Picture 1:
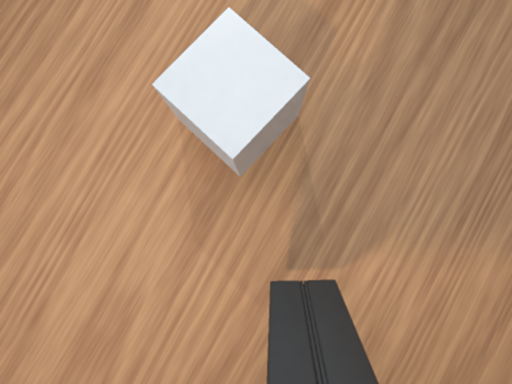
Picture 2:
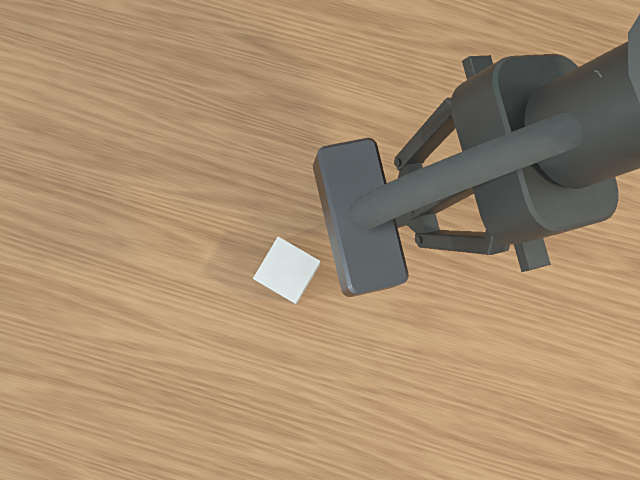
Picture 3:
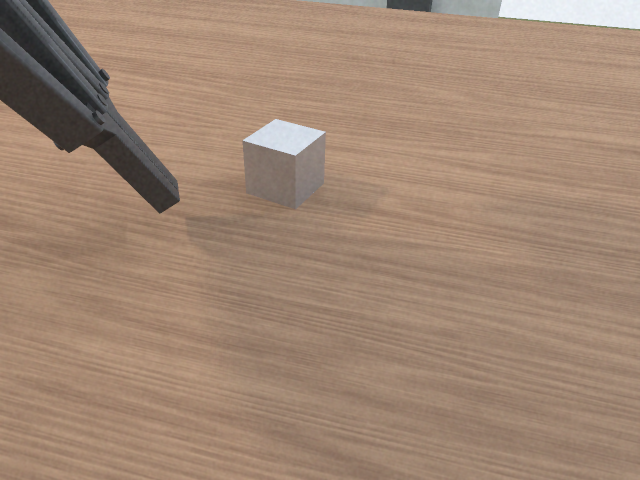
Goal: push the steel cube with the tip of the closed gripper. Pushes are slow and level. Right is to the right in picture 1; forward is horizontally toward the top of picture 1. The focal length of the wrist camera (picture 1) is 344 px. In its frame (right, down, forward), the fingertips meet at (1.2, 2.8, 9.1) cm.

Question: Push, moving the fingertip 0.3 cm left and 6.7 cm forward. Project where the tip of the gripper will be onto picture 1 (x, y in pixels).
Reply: (288, 56)

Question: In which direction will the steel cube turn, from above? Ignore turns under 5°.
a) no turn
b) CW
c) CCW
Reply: c
